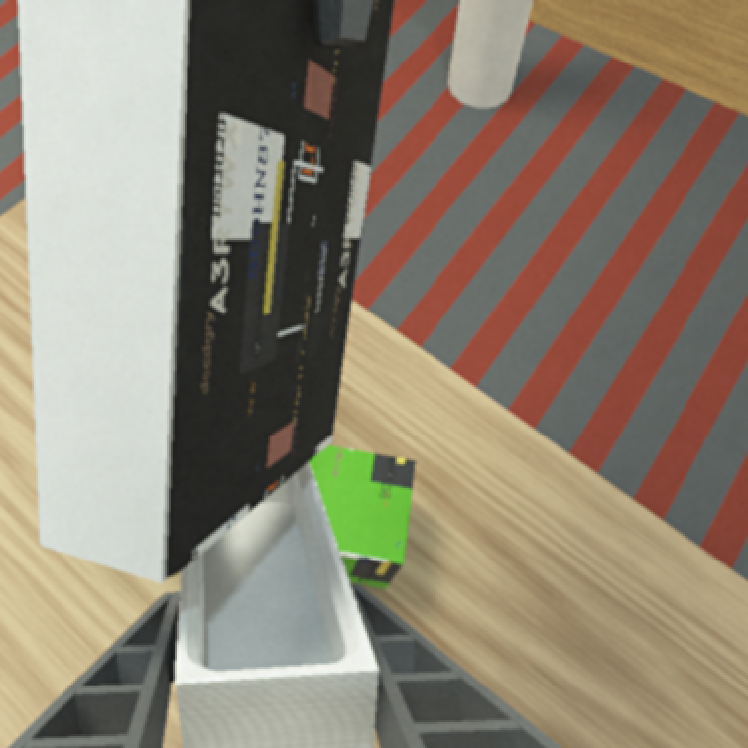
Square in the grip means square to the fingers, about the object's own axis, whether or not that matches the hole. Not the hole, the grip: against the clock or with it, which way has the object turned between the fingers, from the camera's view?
against

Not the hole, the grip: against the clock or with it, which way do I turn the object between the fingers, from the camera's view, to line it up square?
with

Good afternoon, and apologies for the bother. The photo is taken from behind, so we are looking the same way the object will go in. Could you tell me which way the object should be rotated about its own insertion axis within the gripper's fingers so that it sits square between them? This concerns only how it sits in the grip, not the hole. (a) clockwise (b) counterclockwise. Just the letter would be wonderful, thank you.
a

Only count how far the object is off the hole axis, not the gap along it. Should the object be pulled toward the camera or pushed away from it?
pushed

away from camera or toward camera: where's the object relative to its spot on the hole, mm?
toward camera, 1.9 mm

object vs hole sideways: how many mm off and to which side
7.1 mm, left

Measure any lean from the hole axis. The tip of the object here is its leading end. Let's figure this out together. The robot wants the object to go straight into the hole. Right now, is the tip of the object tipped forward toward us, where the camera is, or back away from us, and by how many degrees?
Forward toward us, 4 degrees.

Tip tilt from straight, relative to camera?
4° toward the camera.

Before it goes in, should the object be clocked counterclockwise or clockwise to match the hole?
counterclockwise

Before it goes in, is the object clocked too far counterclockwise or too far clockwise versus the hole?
clockwise

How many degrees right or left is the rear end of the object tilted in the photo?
7° right.

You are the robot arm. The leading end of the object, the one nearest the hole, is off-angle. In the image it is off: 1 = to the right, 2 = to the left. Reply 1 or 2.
2
